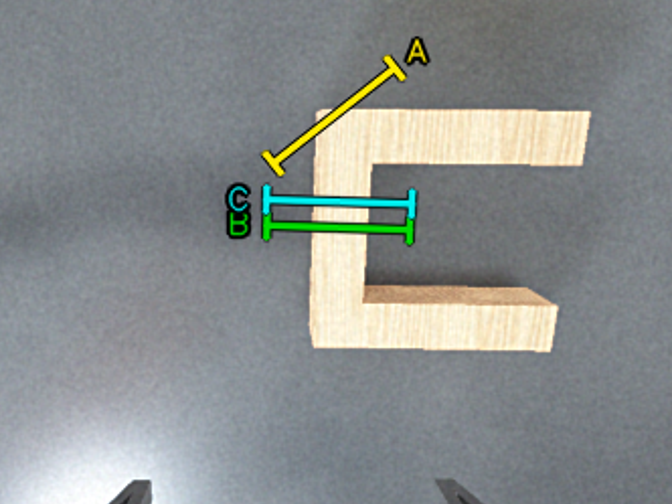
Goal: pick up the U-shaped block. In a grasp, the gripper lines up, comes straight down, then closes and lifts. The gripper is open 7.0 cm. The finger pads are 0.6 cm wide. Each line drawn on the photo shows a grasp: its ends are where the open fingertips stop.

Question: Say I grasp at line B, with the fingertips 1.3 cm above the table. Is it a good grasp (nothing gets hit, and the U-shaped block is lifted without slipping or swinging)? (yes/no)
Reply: yes
